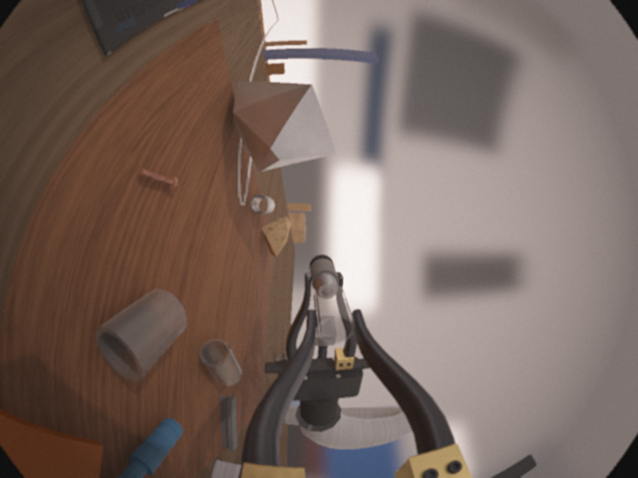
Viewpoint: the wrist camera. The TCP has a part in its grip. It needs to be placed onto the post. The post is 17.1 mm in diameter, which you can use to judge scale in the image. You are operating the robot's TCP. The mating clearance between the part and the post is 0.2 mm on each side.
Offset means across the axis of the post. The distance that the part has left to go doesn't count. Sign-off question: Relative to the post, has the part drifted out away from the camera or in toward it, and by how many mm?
In toward the camera, 6.7 mm
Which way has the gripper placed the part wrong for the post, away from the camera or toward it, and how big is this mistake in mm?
Toward the camera, 6.7 mm.
